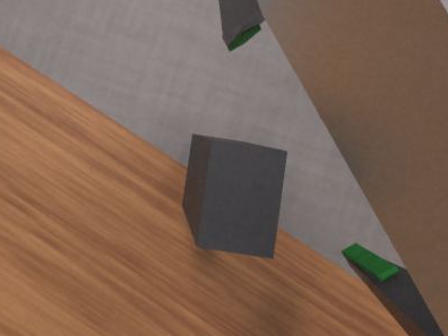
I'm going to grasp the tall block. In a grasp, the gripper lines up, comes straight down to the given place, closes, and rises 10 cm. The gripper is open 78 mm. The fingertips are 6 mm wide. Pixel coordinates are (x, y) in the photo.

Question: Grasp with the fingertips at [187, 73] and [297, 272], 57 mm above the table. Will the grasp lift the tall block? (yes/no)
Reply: no
